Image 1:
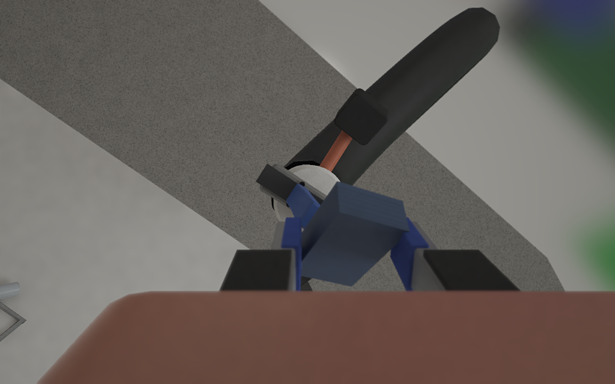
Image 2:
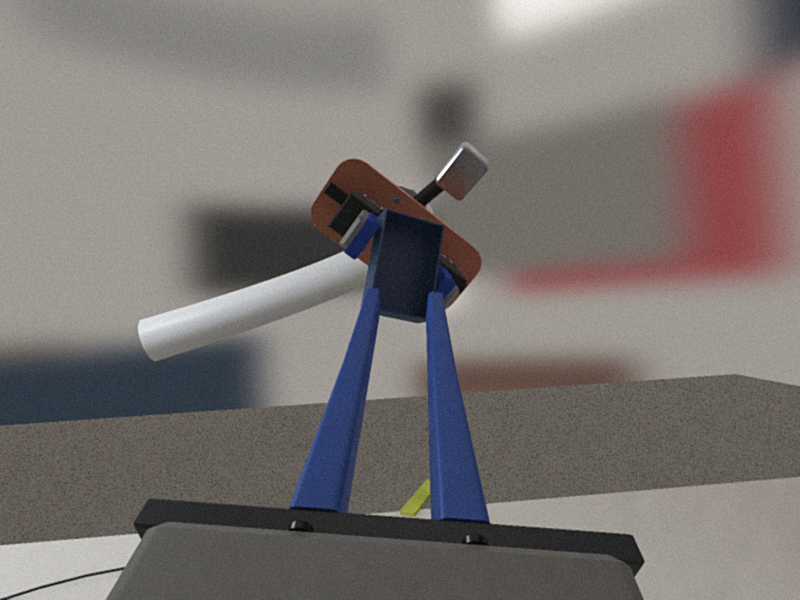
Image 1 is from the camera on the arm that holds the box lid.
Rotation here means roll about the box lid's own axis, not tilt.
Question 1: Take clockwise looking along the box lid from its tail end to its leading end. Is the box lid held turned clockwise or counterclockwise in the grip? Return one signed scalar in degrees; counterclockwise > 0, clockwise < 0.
-23

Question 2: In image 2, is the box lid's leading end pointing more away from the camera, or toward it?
toward

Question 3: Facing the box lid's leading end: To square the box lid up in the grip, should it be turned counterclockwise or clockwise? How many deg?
clockwise, 23°

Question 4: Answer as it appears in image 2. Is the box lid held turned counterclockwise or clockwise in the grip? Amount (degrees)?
counterclockwise, 23°
